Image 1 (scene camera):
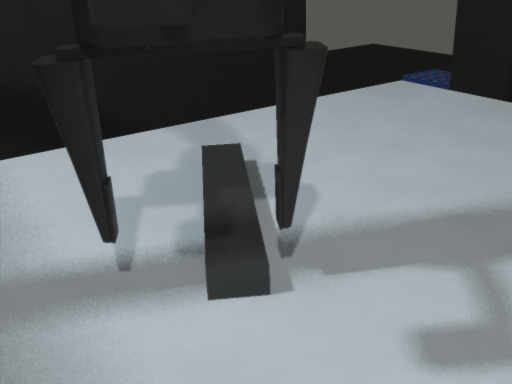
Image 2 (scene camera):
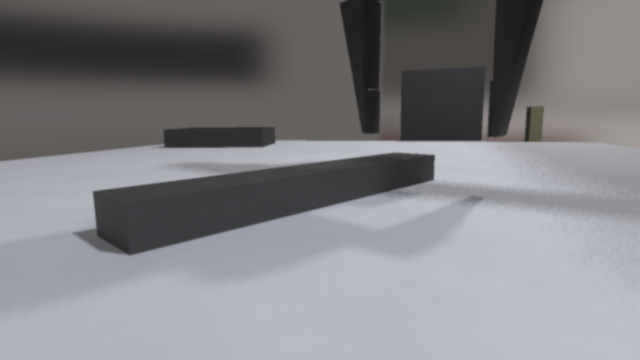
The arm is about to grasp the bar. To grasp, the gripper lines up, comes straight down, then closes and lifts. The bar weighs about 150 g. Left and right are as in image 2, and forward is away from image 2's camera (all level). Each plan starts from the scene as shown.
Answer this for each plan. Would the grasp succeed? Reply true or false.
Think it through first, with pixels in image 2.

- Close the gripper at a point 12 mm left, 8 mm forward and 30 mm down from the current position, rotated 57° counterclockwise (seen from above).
Open fingertips: [348, 177] and [461, 171]
Their height above the table: 6 mm
Way in: a finger hits the bar at [346, 159].
Answer: false

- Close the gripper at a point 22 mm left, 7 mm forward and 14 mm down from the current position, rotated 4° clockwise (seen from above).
Open fingertips: [349, 149] and [451, 156]
Their height above the table: 23 mm
Way in: clear.
Between the pads: nothing. They close 3 mm short of it.
Answer: false
